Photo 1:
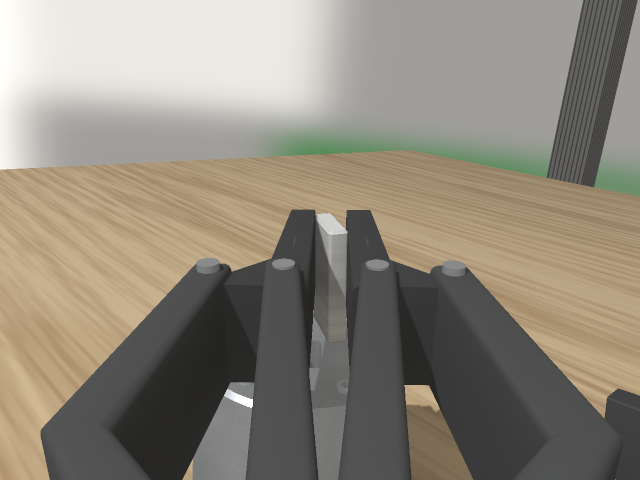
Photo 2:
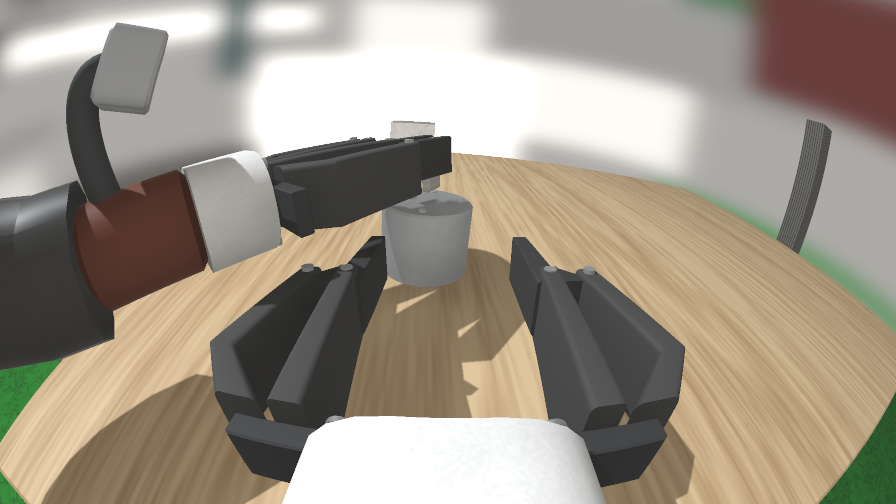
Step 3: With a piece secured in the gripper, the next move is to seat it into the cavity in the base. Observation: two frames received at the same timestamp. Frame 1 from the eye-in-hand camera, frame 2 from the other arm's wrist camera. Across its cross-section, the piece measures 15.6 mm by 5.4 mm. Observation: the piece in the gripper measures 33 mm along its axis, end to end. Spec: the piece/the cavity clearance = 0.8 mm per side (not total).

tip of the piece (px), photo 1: x=329, y=330
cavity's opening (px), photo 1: x=309, y=353
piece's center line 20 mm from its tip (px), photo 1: x=330, y=265
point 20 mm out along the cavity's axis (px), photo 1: x=315, y=291
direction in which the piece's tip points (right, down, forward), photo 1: [0.00, 0.94, 0.35]
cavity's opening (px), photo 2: x=430, y=202
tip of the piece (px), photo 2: x=431, y=189
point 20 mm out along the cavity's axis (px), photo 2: x=433, y=172
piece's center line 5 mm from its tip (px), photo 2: x=431, y=181
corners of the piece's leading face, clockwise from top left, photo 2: x=423, y=192, x=433, y=186, x=439, y=187, x=429, y=192
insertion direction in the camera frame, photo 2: [-0.08, 0.89, 0.44]
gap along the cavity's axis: 11 mm
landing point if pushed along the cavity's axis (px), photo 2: x=430, y=205
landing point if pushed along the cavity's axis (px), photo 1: x=326, y=363

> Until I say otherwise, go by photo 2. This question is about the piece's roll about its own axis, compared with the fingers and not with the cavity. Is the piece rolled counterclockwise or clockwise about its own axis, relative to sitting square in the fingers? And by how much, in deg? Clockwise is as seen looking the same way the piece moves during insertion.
17° counterclockwise

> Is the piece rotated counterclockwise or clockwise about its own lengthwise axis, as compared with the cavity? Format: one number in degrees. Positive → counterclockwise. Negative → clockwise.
17

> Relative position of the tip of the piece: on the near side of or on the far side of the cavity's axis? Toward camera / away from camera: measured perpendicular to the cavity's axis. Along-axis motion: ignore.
near side

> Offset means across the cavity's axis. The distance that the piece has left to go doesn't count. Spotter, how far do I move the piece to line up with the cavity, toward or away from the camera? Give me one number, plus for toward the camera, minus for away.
-7 mm

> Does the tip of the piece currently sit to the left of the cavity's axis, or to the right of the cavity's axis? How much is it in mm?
0 mm

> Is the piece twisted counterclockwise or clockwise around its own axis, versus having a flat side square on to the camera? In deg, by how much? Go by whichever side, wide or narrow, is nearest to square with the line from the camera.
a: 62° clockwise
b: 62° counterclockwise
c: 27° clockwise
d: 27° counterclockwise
c

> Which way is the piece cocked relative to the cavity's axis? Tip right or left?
right

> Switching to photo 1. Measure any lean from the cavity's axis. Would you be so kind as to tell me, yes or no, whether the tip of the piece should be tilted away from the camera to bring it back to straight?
No

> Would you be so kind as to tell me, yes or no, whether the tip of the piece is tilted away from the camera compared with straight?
Yes
